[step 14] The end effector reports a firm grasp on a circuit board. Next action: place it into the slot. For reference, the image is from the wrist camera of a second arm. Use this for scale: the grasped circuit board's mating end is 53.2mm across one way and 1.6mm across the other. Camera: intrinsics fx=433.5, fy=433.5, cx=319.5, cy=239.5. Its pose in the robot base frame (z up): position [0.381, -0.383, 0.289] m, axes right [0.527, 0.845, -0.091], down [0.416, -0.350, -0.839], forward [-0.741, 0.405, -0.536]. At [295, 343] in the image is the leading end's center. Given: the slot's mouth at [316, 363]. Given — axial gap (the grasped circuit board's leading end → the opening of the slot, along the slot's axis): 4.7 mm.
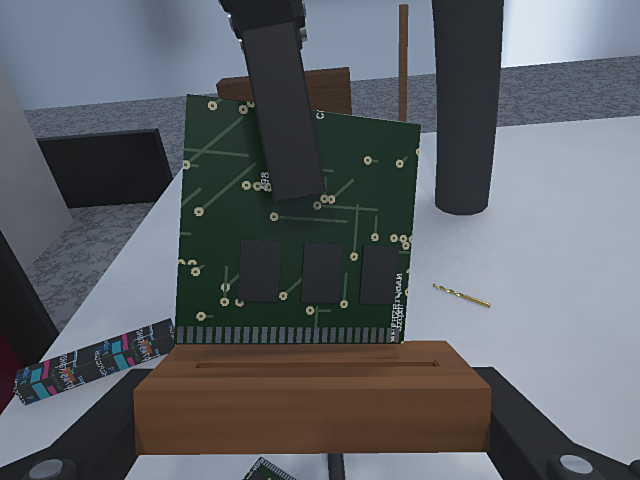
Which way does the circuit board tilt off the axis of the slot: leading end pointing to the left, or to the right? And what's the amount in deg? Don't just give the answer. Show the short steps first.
Leading end at [295, 343]
30 mm back along its center line: [304, 213]
If it were straight, that would be at [294, 212]
The difference has a component of 9.2 px to the right
At about 4.44 px/mm, that's 9.2 / 4.44 = 2.1 mm
Its tail end leans asin(2.1 / 30) = 4° that way, so its leading end points to the left
Answer: left, 4 degrees
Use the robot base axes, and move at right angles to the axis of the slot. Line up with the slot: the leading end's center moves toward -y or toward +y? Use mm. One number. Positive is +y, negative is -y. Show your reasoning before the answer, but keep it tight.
Move to the right ≈ 4.8 mm, along [0.50, 0.86, -0.11]
Move further from the camera ≈ 0.0 mm, along [-0.79, 0.41, -0.46]
y: 4.8 × 0.86 + 0.0 × 0.41 = 4.1 mm
Answer: 4.1
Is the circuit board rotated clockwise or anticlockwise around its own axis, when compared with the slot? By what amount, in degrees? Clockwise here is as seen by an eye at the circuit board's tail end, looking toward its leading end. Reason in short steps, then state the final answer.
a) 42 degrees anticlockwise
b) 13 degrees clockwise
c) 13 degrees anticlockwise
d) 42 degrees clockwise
Across its leading end, its midline runs from [177, 343] to [399, 343]
Matched to the slot, that would run from [182, 336] to [407, 350]
So it's rolled about 13° anticlockwise
Answer: c
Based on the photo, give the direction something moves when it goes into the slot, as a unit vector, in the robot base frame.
[0.35, -0.31, -0.88]
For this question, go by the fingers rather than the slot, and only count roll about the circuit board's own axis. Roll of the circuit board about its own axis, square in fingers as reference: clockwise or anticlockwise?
anticlockwise
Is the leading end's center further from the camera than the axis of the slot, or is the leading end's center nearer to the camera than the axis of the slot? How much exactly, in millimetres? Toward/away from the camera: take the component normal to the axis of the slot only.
0.0 mm
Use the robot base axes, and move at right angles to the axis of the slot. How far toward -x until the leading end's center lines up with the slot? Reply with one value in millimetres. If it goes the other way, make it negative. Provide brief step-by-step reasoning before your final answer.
Move to the right ≈ 4.8 mm, along [0.50, 0.86, -0.11]
Move further from the camera ≈ 0.0 mm, along [-0.79, 0.41, -0.46]
x: 4.8 × 0.5 + 0.0 × -0.79 = 2.4 mm
Answer: -2.4
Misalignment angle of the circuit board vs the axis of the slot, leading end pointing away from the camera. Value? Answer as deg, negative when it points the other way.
-2
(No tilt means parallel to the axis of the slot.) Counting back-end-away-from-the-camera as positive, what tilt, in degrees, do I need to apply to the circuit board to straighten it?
-2 degrees
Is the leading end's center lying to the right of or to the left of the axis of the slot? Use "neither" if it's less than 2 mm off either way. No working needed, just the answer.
left
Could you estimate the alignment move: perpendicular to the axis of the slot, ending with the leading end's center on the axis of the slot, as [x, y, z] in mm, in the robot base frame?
[2.4, 4.1, -0.5]
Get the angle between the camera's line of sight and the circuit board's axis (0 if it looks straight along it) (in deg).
73 degrees
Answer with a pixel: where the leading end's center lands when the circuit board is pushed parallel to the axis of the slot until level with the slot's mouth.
[295, 363]
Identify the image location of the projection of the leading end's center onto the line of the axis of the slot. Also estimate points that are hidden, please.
[316, 343]
